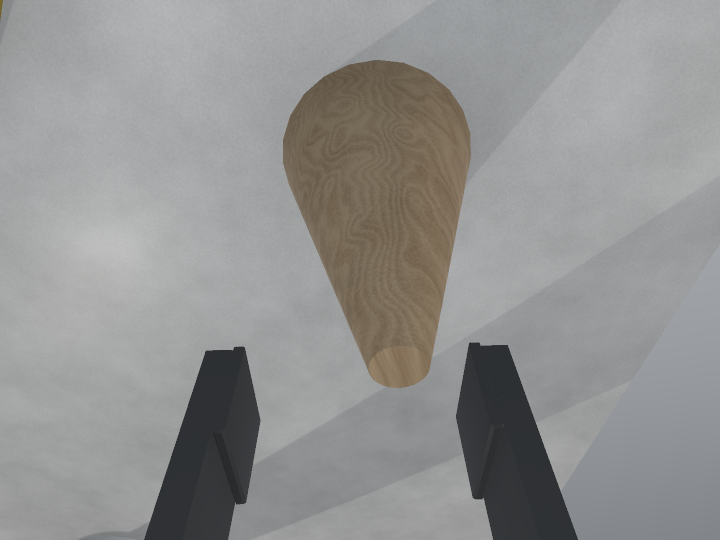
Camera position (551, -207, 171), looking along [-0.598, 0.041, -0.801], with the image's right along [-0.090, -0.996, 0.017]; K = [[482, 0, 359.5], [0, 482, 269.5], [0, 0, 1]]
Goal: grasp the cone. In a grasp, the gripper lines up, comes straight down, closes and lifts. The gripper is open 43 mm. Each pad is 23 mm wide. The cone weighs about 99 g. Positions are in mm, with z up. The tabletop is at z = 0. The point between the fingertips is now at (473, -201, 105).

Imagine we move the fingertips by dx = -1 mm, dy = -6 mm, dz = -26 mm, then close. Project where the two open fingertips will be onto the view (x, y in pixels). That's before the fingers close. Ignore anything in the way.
(296, 304) and (466, 301)

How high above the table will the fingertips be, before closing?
79 mm

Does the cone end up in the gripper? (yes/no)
yes
